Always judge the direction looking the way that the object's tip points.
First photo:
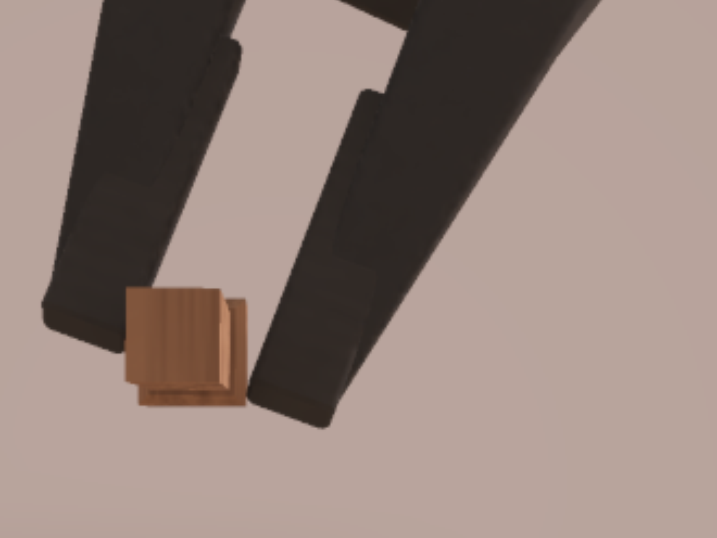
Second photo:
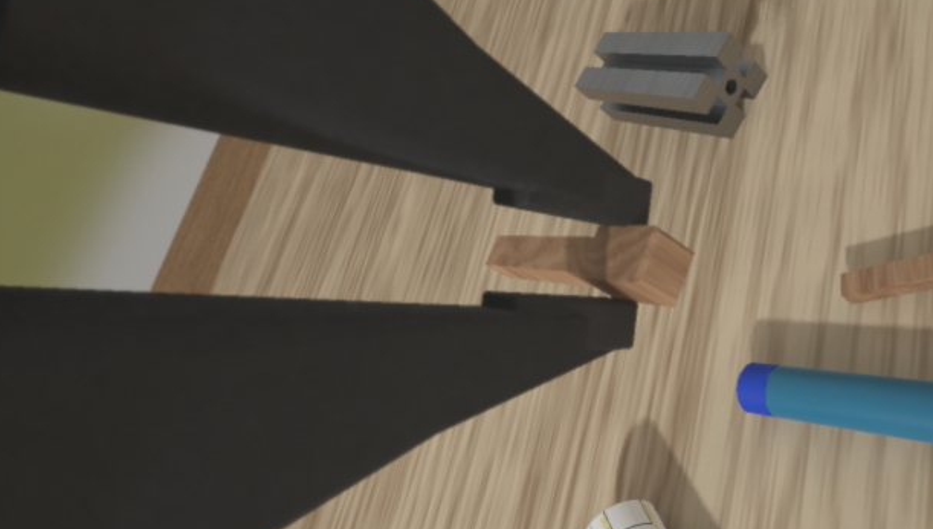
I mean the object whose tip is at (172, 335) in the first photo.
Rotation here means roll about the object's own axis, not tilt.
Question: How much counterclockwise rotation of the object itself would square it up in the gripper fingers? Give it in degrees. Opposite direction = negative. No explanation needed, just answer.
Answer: +20
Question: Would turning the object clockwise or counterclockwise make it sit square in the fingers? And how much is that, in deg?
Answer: 20° counterclockwise
